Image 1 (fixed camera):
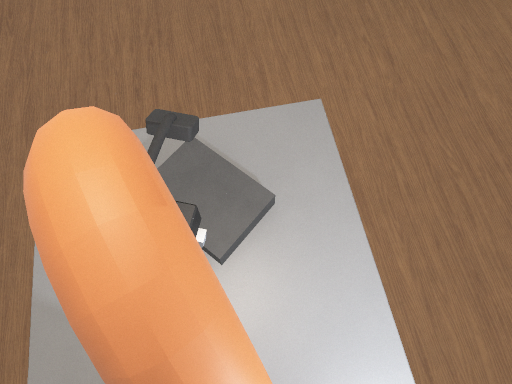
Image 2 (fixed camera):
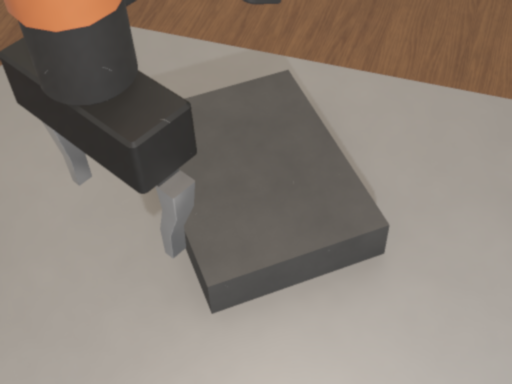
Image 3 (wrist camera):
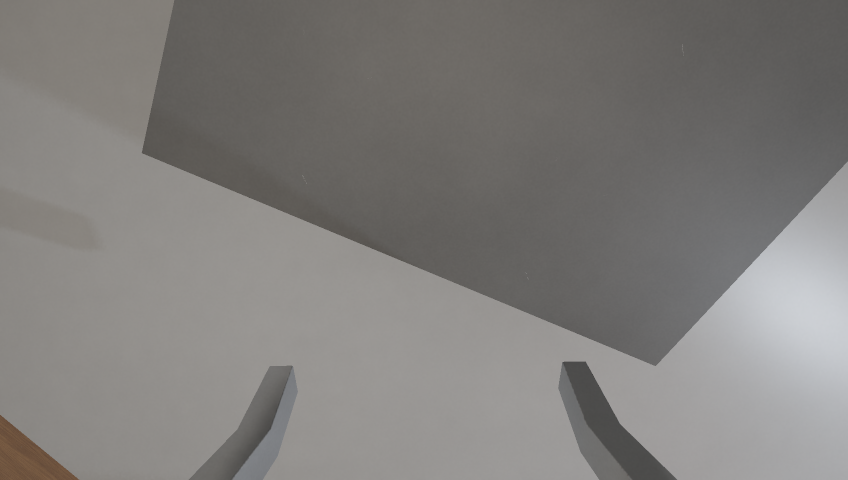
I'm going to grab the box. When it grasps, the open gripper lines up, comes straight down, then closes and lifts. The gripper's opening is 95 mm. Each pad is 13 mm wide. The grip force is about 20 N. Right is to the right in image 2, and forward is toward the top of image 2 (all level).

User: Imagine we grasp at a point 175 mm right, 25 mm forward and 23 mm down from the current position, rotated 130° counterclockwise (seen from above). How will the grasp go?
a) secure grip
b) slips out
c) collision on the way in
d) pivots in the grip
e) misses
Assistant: b

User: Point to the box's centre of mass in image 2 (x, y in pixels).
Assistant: (254, 179)
